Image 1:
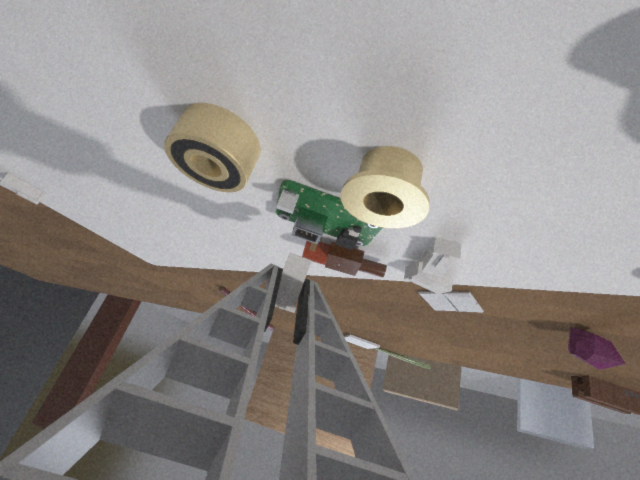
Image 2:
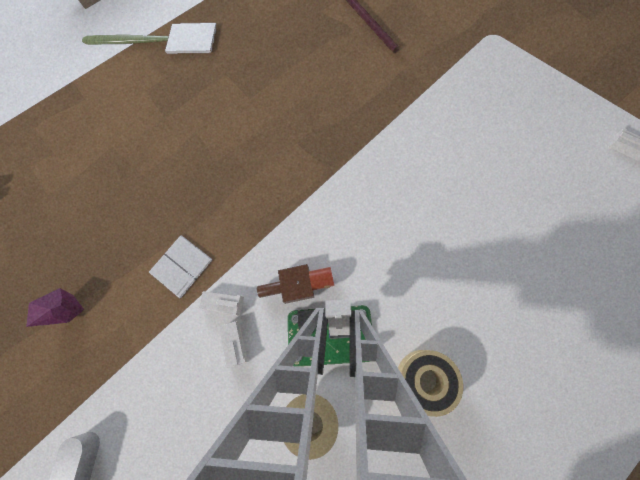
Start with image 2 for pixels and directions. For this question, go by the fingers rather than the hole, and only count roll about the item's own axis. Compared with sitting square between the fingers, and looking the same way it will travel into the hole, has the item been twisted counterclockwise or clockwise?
counterclockwise
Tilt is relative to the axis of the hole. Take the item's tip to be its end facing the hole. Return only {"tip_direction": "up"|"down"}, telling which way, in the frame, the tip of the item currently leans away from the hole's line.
{"tip_direction": "down"}
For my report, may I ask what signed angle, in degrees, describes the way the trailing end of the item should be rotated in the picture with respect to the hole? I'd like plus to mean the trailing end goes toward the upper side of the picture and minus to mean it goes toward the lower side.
-21°
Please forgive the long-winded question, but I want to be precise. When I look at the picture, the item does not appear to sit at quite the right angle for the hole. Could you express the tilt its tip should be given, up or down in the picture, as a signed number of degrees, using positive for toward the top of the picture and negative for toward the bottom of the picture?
+21°
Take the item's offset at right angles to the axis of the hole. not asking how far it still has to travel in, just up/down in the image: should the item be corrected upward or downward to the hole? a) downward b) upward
b
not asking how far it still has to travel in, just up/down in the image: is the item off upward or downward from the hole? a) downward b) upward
a
